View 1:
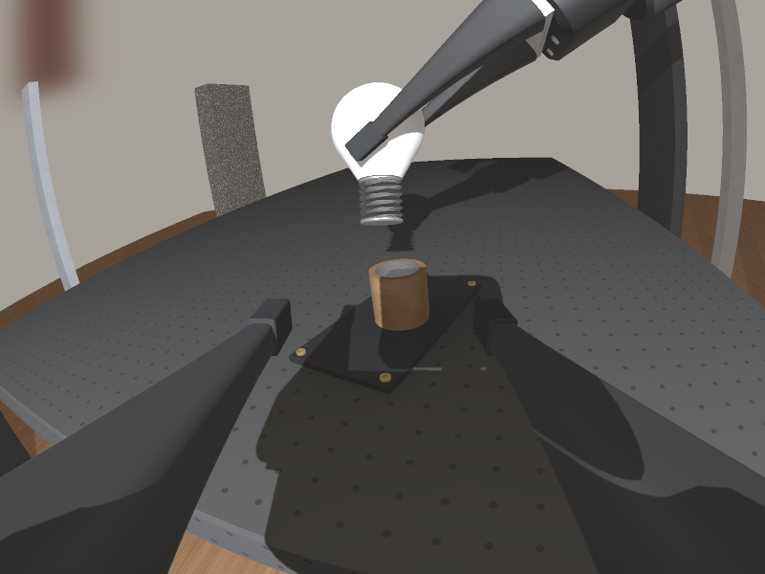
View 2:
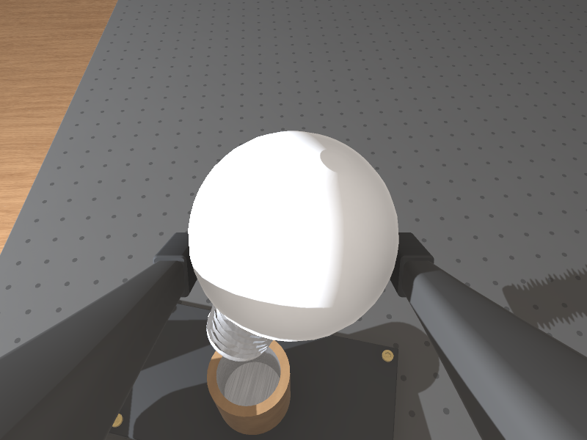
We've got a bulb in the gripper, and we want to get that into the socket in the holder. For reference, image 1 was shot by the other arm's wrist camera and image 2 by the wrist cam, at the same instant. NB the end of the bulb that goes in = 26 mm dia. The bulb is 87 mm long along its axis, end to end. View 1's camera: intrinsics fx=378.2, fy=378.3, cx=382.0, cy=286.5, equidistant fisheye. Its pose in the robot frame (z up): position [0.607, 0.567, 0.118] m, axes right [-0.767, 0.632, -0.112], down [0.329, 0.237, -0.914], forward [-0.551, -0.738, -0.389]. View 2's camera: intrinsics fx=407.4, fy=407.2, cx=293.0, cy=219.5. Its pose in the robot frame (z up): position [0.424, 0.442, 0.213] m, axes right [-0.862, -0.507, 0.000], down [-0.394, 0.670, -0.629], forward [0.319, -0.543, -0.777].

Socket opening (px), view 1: [397, 268]
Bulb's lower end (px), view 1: [381, 223]
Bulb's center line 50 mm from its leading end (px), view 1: [378, 142]
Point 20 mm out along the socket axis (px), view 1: [393, 237]
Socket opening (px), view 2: [248, 372]
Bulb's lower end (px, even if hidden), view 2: [239, 330]
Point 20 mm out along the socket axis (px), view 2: [244, 354]
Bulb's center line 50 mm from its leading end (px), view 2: [282, 254]
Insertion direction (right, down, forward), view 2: [0.00, 0.63, 0.78]
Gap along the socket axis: 2.9 cm
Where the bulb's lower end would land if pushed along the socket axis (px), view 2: [246, 358]
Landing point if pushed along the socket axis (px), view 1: [387, 269]
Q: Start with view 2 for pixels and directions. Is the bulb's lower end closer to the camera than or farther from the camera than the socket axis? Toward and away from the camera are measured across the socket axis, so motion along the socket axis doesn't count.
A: Farther
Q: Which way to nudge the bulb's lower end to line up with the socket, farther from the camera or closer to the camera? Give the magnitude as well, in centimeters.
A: Closer, 0.6 cm
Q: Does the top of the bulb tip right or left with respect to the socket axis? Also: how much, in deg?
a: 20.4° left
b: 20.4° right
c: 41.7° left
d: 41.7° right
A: b
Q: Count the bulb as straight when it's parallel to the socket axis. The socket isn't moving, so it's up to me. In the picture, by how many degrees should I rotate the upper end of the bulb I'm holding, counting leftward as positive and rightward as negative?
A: 20.4°
